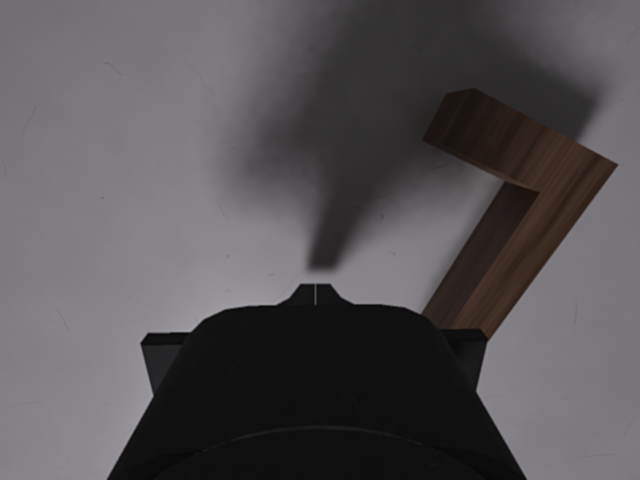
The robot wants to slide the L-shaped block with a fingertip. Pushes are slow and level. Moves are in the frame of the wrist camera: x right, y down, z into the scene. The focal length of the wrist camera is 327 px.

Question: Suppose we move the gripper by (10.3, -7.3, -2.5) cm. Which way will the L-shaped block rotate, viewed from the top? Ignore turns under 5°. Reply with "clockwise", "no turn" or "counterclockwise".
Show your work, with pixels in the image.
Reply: The push goes from (315, 288) to (587, 106).
In the image, it goes mostly right.
The center of mass is at (496, 227). Projected to the push's height, it's at (490, 223).
The push's line passes above the center of mass.
Pushing right, above the center of mass, turns it clockwise.
Answer: clockwise
